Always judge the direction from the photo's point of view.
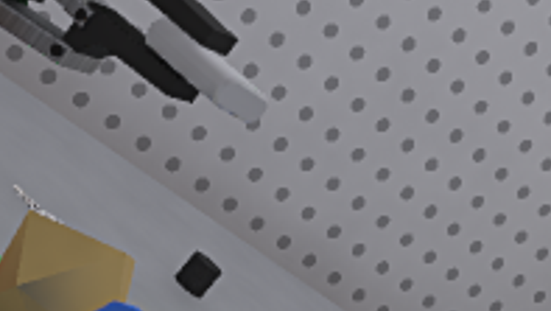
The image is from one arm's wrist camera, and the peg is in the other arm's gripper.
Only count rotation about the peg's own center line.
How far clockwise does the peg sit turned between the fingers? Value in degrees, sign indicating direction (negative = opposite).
5.6
